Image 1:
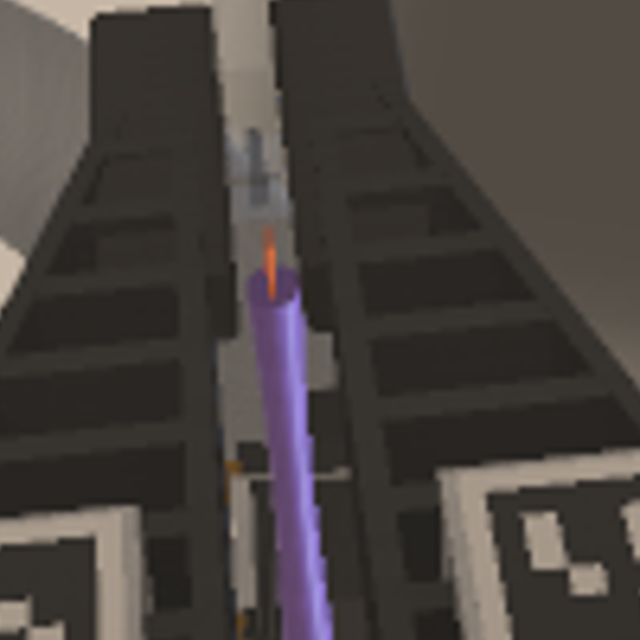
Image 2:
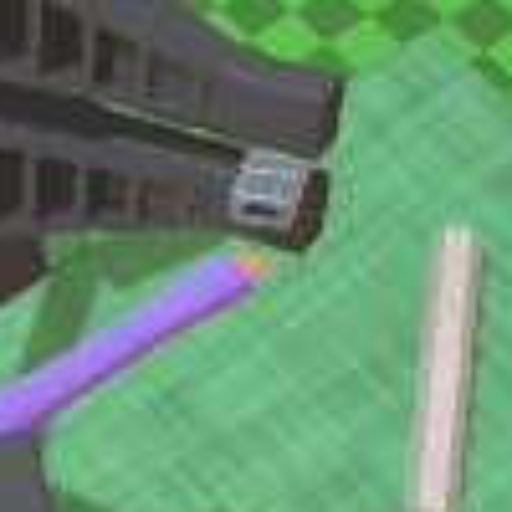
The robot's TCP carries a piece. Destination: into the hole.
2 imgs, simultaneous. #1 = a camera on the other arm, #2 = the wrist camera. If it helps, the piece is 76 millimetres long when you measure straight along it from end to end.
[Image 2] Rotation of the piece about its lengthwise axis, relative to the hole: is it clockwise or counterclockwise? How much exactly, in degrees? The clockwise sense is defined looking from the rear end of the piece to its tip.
Can't tell exactly from this view: probably between 9° clockwise and 28° counterclockwise. A closer look or another angle would help.

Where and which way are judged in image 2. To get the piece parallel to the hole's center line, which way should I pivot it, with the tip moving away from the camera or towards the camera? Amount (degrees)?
6° away

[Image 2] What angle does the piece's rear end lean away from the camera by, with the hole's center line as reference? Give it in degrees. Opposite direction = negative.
6

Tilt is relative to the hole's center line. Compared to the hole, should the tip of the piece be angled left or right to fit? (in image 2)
Left.

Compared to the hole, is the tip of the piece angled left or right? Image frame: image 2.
Right.
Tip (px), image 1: [268, 238]
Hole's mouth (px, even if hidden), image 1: [258, 183]
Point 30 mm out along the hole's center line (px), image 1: [276, 348]
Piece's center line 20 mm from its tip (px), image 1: [285, 416]
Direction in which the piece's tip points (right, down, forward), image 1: [-0.07, -0.91, -0.40]
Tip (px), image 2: [256, 259]
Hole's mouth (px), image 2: [260, 211]
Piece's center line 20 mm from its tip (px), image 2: [153, 324]
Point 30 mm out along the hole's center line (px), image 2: [213, 337]
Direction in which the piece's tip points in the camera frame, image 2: [0.72, -0.44, 0.54]
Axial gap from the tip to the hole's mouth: 12.1 mm
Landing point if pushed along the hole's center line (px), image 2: [273, 211]
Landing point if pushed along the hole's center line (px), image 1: [260, 167]
